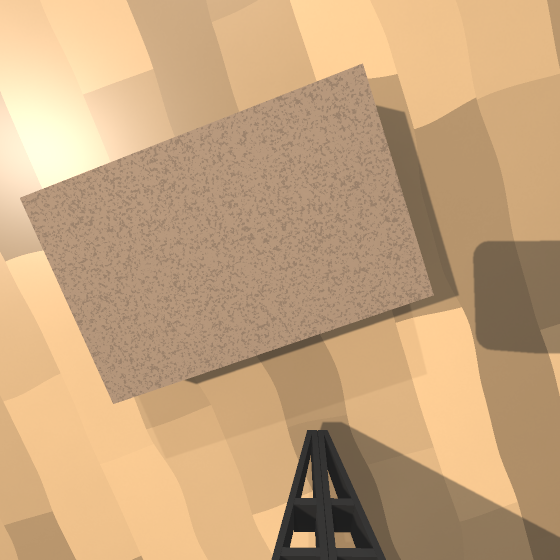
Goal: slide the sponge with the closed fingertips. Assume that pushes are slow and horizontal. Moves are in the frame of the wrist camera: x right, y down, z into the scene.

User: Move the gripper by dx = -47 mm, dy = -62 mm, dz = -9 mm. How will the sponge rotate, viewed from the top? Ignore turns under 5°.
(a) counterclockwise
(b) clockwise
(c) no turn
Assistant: b

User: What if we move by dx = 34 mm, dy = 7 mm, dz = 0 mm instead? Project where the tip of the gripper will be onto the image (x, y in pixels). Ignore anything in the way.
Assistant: (411, 459)

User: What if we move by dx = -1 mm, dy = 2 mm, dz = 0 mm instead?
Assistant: (315, 445)

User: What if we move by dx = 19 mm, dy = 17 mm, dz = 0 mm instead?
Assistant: (370, 488)
